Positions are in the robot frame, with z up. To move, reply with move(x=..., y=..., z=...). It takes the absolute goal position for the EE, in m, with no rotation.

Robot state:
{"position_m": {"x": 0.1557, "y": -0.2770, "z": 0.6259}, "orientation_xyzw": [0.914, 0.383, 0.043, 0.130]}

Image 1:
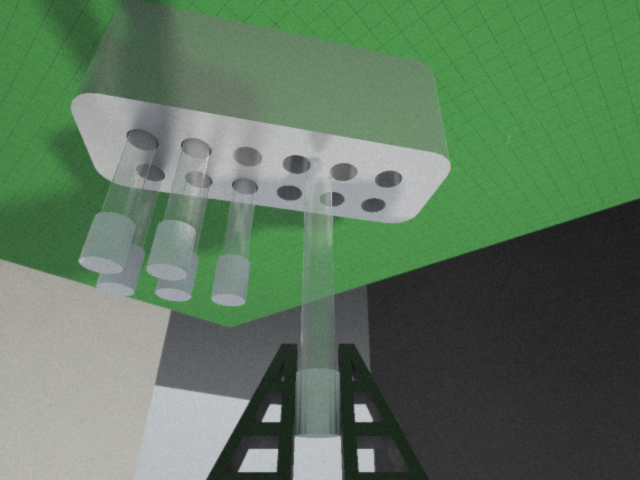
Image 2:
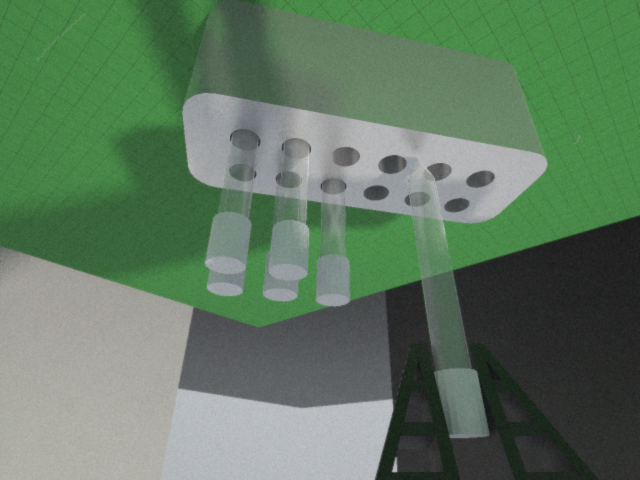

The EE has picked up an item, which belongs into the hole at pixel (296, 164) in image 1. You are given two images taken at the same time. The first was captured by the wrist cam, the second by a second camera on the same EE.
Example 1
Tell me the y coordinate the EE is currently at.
-0.2770
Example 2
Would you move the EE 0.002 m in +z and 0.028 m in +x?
move(x=0.1837, y=-0.2770, z=0.6279)
